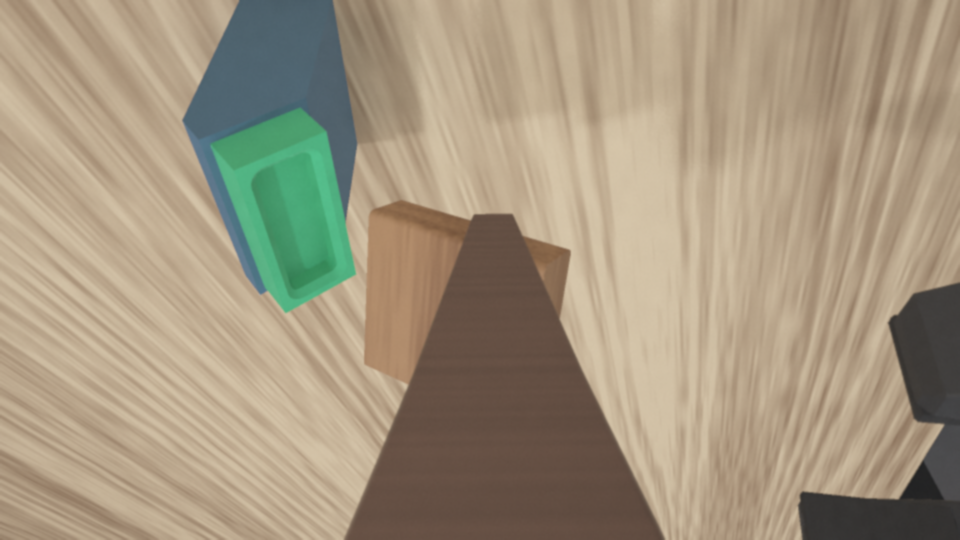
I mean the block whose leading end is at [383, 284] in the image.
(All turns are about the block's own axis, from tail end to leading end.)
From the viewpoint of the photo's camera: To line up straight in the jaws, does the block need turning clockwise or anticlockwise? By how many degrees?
14° anticlockwise

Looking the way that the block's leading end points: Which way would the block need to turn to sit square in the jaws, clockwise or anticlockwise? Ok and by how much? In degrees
14° anticlockwise

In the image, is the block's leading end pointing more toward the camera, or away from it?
Away

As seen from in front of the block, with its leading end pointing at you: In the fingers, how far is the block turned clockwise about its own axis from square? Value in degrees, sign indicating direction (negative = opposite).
-14

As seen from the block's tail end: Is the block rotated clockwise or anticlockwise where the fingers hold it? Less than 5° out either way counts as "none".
Clockwise
